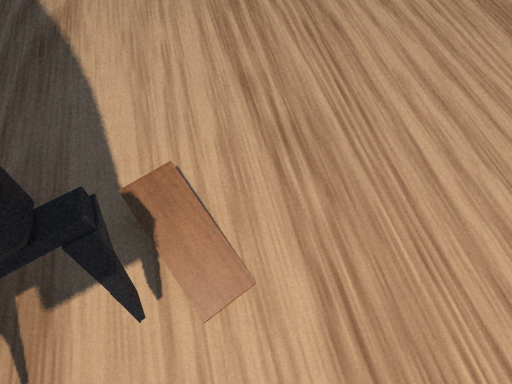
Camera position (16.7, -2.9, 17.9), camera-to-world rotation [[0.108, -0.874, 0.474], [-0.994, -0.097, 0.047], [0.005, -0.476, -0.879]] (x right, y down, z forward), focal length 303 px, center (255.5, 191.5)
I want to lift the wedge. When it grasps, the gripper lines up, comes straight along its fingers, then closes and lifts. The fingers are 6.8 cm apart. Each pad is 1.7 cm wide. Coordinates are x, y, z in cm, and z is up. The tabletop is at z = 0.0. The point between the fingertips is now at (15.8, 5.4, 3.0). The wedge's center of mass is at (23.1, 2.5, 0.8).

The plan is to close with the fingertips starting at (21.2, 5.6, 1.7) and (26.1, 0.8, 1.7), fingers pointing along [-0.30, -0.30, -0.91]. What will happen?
It's held firmly, and lifts cleanly.
